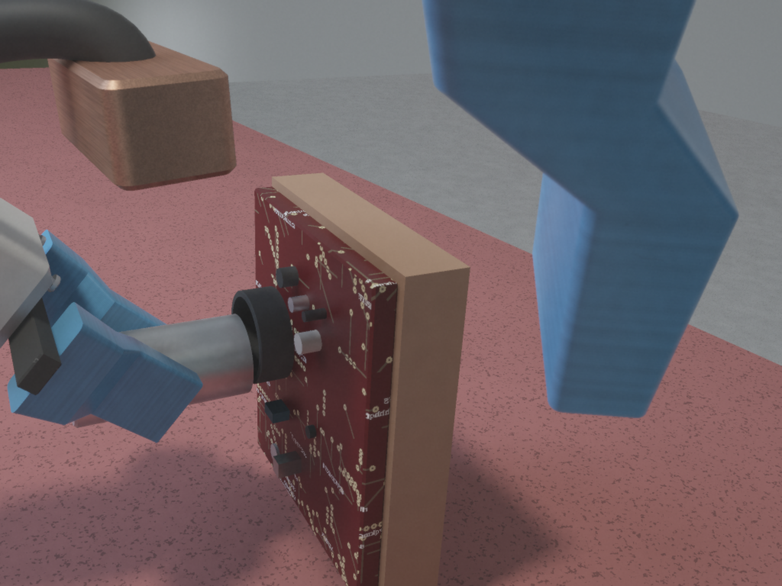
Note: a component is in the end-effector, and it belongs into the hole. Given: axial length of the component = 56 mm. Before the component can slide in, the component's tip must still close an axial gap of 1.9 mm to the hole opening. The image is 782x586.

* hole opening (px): (245, 337)
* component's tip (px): (240, 353)
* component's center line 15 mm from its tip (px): (197, 361)
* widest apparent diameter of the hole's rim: 82 px
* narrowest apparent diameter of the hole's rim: 23 px
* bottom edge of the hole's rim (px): (252, 378)
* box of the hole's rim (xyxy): [232, 296, 259, 378]
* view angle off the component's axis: 75°
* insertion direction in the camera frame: [0.88, -0.14, 0.45]
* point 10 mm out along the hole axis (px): (216, 342)
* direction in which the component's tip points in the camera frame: [0.88, -0.14, 0.45]
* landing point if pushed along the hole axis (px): (245, 352)
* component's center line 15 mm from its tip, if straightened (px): (197, 361)
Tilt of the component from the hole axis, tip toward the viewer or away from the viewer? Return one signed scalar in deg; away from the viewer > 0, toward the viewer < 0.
0
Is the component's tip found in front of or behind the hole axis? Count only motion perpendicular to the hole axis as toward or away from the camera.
behind
